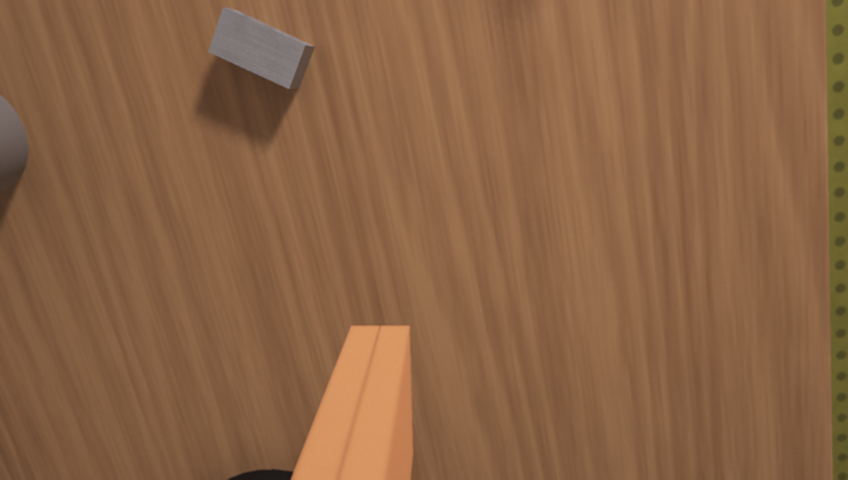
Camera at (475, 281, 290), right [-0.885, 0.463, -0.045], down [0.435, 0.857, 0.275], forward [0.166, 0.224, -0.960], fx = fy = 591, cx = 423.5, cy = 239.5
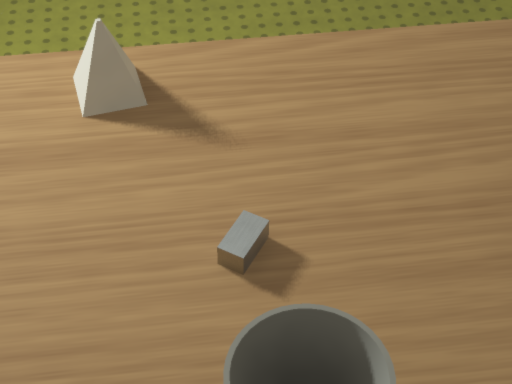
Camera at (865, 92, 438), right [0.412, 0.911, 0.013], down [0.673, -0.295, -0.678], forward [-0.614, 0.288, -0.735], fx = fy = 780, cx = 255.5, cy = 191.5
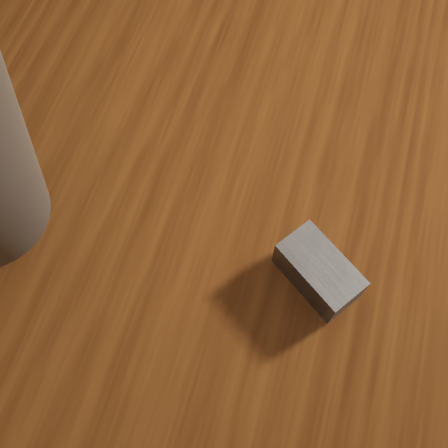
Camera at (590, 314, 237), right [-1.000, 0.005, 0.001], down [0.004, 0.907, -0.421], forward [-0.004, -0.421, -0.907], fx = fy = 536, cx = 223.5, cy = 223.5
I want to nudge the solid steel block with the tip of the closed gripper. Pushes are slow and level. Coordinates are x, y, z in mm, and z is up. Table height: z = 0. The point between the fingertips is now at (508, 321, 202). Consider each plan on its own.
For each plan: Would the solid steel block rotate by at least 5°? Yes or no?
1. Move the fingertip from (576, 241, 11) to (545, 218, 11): Yes
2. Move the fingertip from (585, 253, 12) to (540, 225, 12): Yes
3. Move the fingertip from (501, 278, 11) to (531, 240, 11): Yes
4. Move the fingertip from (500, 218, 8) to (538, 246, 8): Yes
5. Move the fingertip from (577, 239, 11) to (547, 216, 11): Yes
